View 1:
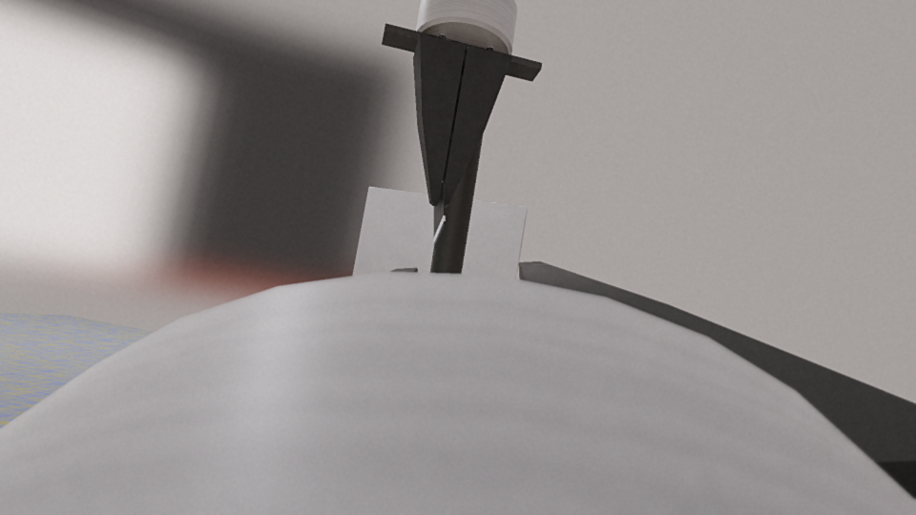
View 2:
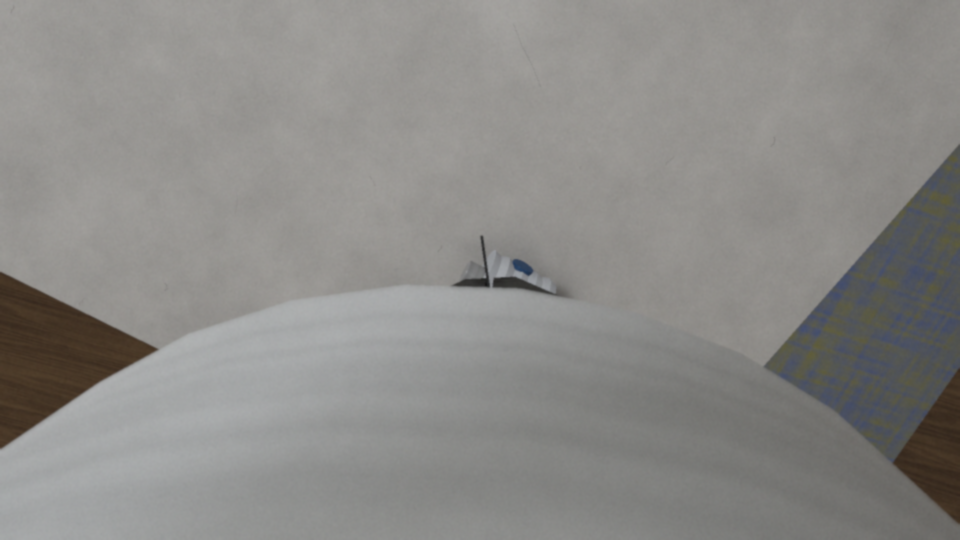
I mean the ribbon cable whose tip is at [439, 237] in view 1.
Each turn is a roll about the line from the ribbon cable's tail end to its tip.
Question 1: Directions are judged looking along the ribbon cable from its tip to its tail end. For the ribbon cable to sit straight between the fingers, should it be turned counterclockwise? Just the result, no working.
yes

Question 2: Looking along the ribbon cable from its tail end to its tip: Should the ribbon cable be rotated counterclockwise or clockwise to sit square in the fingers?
clockwise

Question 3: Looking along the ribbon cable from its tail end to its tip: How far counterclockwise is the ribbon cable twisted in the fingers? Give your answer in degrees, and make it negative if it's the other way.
5
